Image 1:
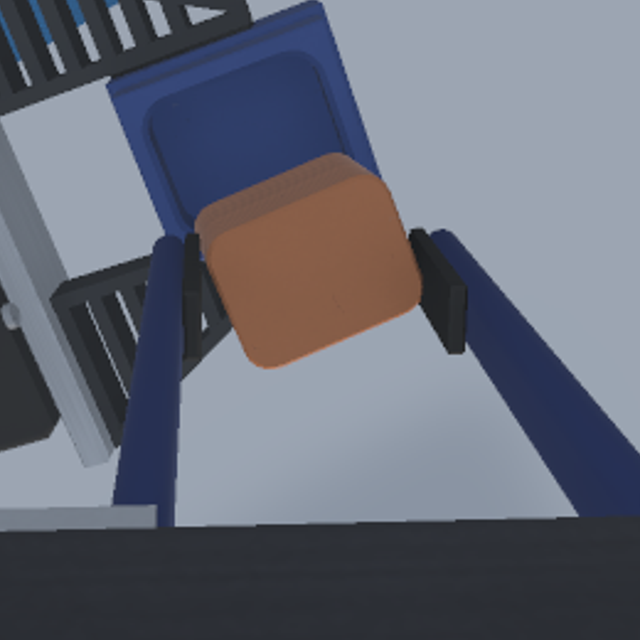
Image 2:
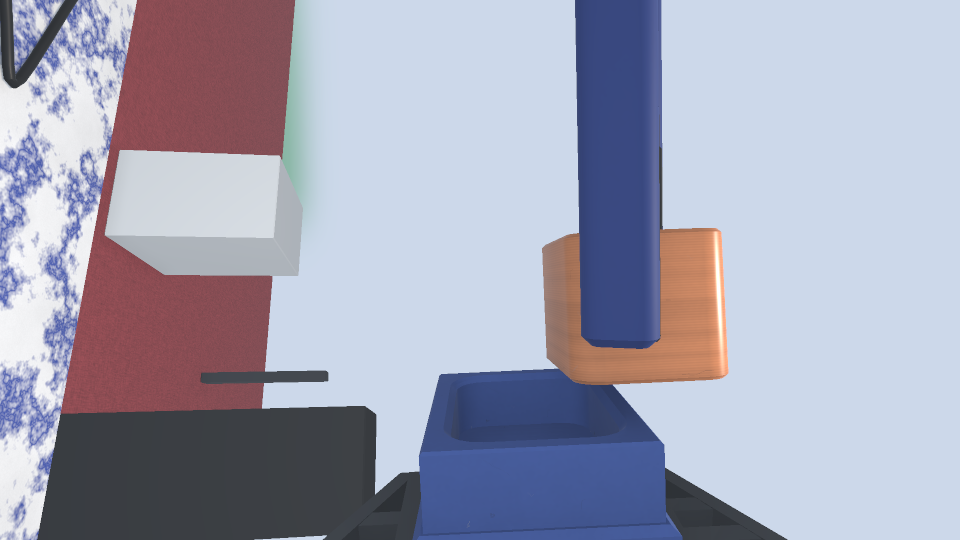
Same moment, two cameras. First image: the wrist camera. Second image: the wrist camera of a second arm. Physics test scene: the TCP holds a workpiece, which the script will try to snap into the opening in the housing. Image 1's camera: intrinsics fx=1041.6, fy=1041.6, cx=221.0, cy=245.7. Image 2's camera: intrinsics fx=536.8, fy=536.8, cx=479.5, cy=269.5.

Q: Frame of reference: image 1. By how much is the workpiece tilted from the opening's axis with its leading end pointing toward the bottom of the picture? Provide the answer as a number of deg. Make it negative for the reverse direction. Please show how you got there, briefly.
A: Leading end at (292, 240)
20 mm back along its center line: (316, 272)
If it were straight, that would be at (302, 276)
The difference has a component of 3.8 px toward the top of the picture
At about 6.43 px/mm, that's 3.8 / 6.43 = 0.6 mm
Its rear end leans asin(0.6 / 20) = 2° that way, so its leading end points toward the bottom of the picture
So: 2
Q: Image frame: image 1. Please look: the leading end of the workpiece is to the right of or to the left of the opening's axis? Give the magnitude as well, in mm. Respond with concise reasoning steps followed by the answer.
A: Leading end at (292, 240), opening at (249, 148)
Gap along the axis ≈ 4.4 mm
Pushed straight in, it lands at (290, 233)
Its miss has a component of 42.2 px to the right
Scale that way ≈ 5.91 px/mm
Offset = 42.2 / 5.91 = 7.1 mm
So: right, 7.1 mm
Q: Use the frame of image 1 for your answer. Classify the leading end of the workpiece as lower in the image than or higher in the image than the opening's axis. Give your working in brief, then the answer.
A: Leading end at (292, 240), opening at (249, 148)
Gap along the axis ≈ 4.4 mm
Pushed straight in, it lands at (290, 233)
Its miss has a component of 86.0 px toward the bottom of the picture
Scale that way ≈ 5.77 px/mm
Offset = 86.0 / 5.77 = 14.9 mm
So: lower
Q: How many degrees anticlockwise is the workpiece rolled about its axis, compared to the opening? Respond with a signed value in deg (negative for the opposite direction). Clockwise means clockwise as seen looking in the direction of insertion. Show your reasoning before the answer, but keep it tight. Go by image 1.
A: Across its leading end, its midline runs from (215, 273) to (368, 207)
Matched to the opening, that would run from (214, 271) to (369, 210)
So it's rolled about 2° anticlockwise
So: 2
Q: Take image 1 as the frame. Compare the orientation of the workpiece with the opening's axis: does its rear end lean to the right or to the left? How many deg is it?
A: right, 6°
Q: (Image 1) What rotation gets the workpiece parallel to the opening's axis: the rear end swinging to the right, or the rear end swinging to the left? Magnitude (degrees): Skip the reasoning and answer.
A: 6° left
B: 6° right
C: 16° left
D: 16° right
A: A
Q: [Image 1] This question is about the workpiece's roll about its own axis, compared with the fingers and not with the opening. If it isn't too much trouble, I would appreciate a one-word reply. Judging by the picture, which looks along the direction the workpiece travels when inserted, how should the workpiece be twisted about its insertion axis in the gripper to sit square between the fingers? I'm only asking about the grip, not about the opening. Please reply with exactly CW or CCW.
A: CW
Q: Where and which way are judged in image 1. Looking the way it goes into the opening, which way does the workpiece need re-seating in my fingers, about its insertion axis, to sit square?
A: Clockwise
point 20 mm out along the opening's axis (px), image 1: (254, 172)
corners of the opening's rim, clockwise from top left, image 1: (139, 112), (310, 47), (356, 182), (191, 243)
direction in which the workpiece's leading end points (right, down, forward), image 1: [-0.11, -0.24, 0.96]
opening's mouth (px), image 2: (527, 400)
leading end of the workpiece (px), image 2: (626, 366)
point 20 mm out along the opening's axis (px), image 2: (522, 277)
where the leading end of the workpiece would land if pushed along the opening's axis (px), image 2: (626, 392)
